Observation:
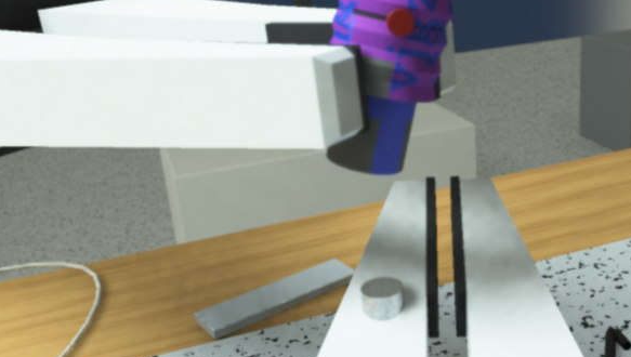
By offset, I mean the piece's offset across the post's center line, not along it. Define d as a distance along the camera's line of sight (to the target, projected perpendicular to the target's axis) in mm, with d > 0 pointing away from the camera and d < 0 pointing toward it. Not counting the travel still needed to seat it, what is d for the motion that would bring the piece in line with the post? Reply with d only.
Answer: 6.8
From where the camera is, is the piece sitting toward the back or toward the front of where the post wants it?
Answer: front
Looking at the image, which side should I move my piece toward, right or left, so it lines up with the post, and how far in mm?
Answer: Right, 1.2 mm
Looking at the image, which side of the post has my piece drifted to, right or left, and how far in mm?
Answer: Left, 1.2 mm
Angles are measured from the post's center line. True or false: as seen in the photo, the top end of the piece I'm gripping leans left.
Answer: False
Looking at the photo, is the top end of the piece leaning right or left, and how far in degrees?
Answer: Right, 15.3°
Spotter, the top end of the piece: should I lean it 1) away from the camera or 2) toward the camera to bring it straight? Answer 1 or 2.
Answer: 2
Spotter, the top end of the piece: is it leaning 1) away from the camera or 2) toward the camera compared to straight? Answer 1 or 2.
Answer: 1
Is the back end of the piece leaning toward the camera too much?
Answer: No
